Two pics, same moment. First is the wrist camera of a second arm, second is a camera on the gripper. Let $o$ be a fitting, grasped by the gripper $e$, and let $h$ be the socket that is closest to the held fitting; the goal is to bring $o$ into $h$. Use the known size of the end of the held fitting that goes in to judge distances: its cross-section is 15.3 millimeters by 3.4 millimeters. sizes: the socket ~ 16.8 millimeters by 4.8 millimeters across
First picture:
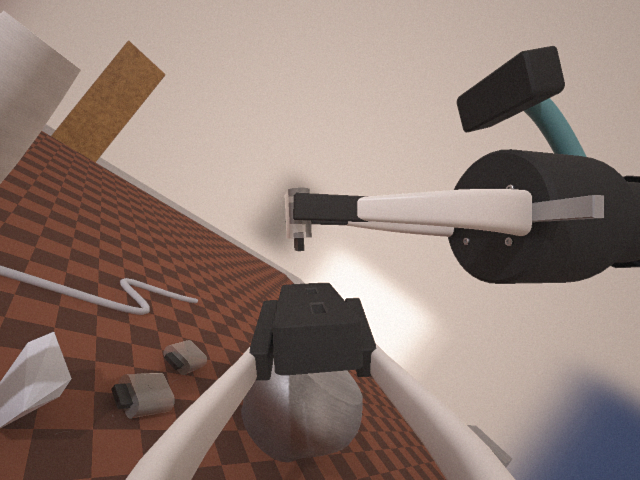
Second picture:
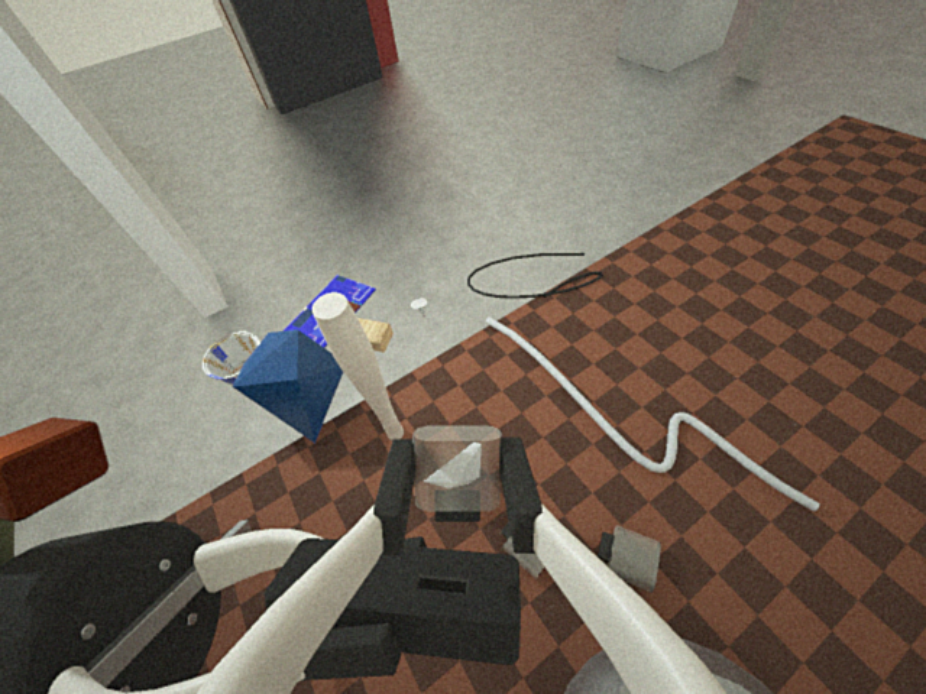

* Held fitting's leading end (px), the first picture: [299, 250]
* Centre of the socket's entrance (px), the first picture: [312, 290]
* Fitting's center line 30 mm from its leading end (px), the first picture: [296, 196]
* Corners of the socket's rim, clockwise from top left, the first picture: [306, 288], [315, 287], [317, 293], [308, 294]
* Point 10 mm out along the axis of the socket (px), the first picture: [311, 272]
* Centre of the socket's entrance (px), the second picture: [441, 583]
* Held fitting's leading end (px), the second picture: [457, 519]
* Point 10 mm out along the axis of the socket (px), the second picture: [441, 558]
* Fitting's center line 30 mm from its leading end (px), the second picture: [457, 439]
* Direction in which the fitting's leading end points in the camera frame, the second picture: [0.00, 0.97, 0.23]
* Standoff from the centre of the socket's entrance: 22 mm
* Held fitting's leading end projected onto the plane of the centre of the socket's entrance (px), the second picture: [457, 572]
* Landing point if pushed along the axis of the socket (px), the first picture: [301, 289]
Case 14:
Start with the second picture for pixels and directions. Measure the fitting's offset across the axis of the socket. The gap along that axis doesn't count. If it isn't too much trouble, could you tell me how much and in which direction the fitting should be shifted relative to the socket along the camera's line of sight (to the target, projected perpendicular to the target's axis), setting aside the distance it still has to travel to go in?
5 mm toward the camera
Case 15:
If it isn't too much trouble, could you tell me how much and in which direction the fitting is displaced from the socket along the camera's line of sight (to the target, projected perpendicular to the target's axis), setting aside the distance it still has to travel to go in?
5 mm away from the camera
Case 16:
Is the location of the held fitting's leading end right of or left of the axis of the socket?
Right
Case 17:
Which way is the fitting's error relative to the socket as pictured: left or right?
Right
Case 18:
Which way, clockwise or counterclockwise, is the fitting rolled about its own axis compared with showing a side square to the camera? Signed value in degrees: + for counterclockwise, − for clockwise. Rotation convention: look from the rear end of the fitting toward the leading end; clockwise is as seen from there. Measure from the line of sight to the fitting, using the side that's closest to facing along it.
0
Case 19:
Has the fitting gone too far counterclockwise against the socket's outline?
Yes
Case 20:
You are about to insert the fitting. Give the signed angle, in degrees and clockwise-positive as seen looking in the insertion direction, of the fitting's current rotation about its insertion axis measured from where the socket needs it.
-7°
